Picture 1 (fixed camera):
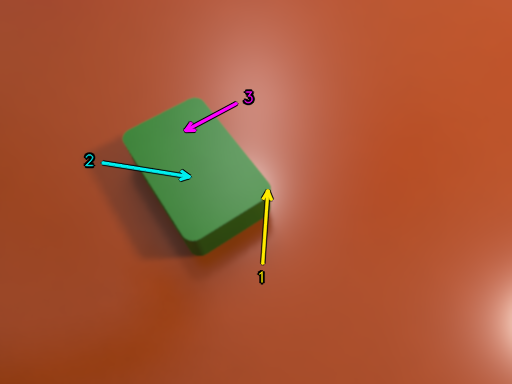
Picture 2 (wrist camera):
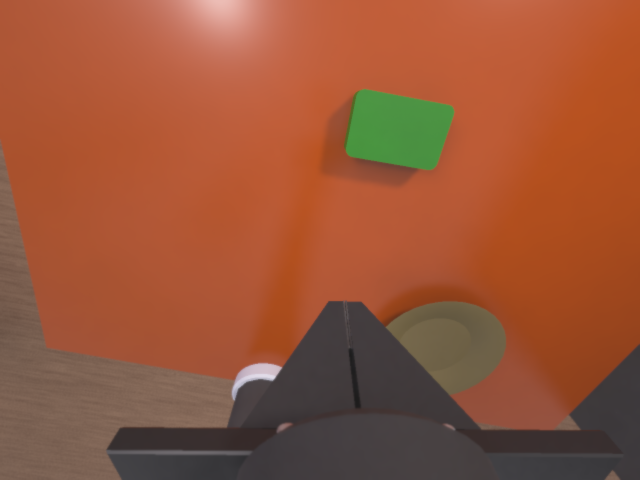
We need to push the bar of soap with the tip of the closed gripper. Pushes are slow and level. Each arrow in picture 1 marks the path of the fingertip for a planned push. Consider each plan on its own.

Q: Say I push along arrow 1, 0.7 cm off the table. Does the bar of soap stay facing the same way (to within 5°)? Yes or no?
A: No

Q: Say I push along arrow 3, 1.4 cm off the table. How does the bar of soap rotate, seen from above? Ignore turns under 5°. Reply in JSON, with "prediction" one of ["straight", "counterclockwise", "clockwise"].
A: {"prediction": "counterclockwise"}
